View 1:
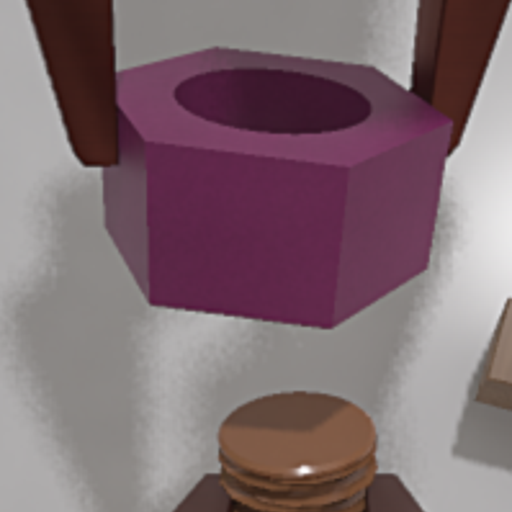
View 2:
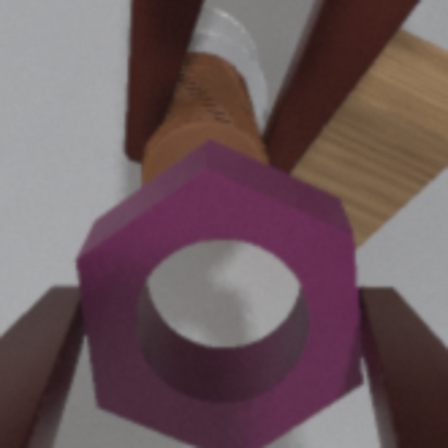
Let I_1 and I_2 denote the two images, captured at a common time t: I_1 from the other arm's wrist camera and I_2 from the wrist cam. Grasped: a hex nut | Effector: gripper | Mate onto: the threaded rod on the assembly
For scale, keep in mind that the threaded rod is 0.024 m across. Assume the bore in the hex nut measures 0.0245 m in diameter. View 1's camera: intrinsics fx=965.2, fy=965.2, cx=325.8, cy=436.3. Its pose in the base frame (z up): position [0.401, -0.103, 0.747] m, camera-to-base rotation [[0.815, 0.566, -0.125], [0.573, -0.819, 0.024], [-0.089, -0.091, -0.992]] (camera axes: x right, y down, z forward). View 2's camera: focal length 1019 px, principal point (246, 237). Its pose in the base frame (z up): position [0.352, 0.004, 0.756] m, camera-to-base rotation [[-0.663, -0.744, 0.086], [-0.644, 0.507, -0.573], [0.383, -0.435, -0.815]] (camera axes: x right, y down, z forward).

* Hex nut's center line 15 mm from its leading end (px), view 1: (271, 141)
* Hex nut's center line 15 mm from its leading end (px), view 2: (222, 309)
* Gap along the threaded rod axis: 25.2 mm
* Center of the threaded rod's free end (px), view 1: (296, 427)
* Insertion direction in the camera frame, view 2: [-0.07, -0.41, 0.91]
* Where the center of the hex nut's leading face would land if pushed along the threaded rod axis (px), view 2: (216, 213)
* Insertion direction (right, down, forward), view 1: [0.01, 0.86, 0.52]
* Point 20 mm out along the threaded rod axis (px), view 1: (292, 298)

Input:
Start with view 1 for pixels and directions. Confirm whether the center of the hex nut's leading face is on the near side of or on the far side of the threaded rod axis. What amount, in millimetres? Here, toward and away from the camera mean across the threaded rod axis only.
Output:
5.1 mm to the far side

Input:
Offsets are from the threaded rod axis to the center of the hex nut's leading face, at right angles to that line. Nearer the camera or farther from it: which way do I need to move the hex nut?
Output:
Nearer the camera.
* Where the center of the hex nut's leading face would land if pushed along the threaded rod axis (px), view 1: (273, 411)
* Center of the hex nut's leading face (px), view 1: (265, 249)
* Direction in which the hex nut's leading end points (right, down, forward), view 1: [-0.09, 0.80, 0.60]
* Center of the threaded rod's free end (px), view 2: (206, 184)
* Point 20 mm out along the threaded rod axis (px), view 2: (210, 229)
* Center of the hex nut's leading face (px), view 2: (224, 275)

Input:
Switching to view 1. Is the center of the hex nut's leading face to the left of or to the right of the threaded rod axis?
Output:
Left

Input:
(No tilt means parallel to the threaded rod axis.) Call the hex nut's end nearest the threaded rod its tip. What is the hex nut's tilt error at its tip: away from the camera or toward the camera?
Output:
The tip is off by 6° away from the camera.

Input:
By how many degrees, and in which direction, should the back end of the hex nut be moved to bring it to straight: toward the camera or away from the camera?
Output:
6°, away from the camera
